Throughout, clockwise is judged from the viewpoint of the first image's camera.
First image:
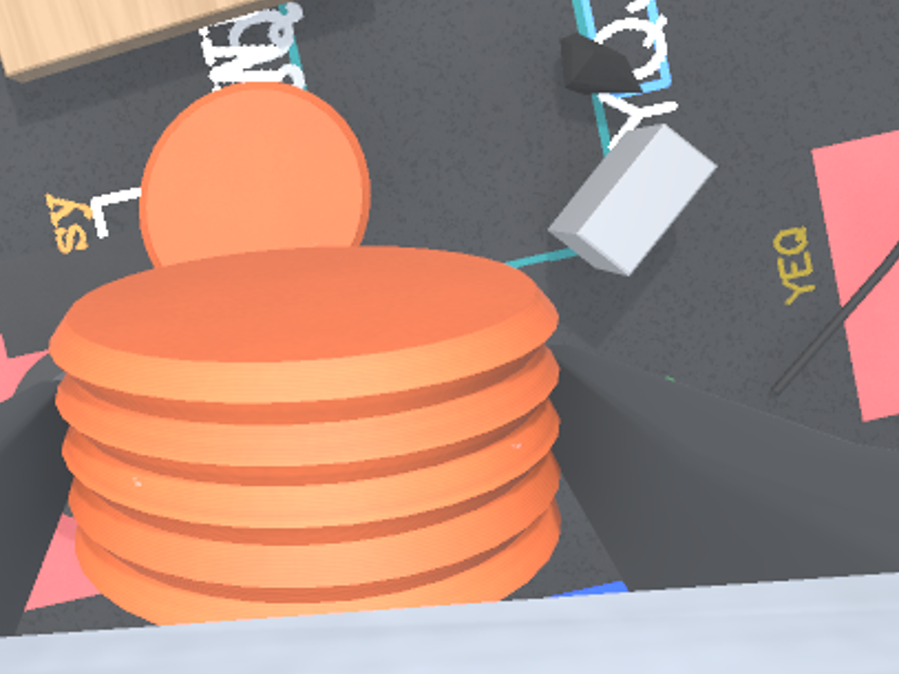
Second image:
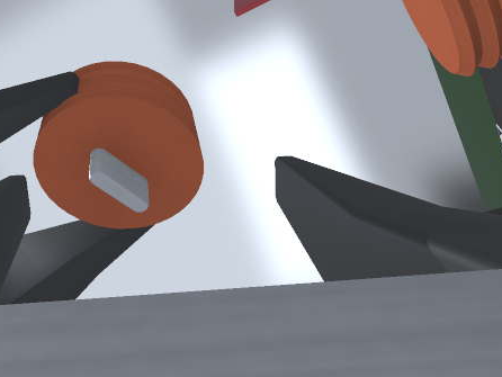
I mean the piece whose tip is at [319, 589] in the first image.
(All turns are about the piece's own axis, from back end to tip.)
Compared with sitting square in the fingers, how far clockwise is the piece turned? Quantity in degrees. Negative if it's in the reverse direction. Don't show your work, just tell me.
14

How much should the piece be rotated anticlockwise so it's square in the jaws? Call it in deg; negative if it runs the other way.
14
